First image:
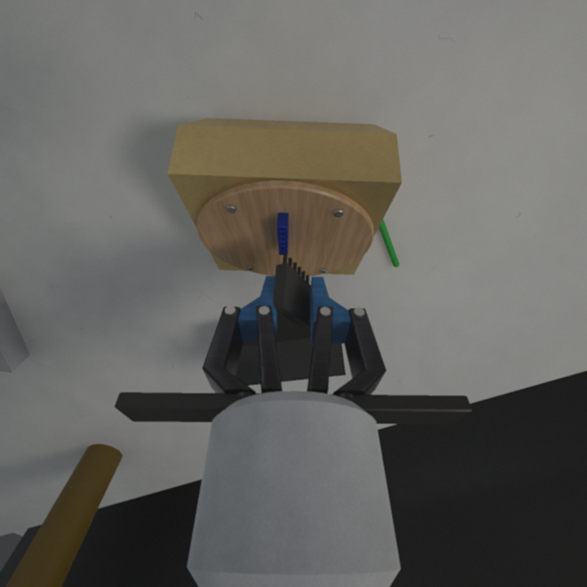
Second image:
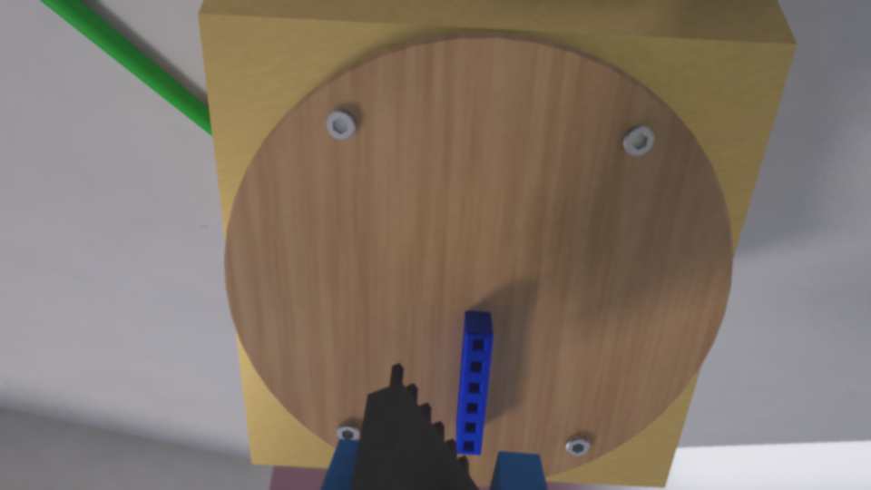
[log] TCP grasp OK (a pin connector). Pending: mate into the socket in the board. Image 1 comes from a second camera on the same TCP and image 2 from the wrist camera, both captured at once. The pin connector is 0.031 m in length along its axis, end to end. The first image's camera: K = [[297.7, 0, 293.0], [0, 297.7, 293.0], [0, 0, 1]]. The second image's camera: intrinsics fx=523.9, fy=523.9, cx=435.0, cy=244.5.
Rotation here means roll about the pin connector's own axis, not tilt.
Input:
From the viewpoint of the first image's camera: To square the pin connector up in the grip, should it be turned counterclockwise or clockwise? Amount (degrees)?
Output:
clockwise, 30°
